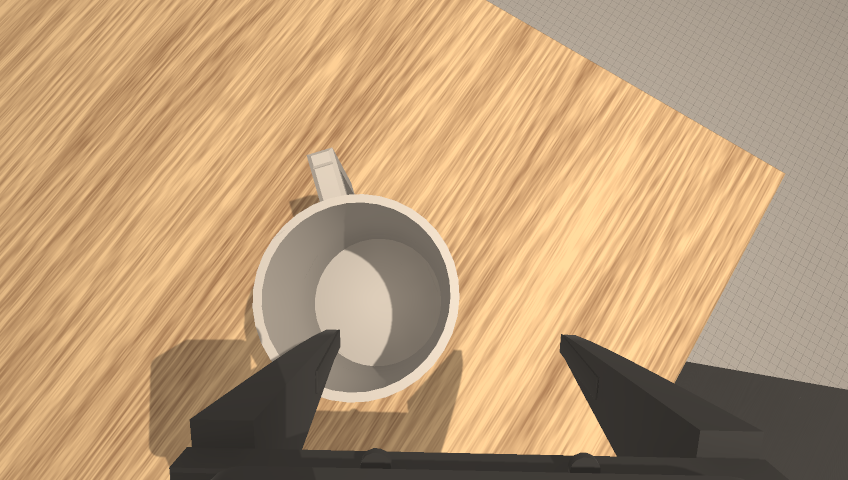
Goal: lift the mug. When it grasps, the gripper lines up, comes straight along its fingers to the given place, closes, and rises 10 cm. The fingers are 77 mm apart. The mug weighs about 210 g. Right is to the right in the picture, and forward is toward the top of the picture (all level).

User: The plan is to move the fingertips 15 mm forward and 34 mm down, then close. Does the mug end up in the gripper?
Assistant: Yes

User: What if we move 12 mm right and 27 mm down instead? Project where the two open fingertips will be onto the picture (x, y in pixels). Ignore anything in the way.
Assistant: (382, 334) and (567, 338)

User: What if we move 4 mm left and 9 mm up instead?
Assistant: (321, 339) and (555, 344)

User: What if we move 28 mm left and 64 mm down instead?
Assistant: (308, 331) and (461, 334)

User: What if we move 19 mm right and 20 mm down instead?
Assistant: (397, 335) and (590, 339)
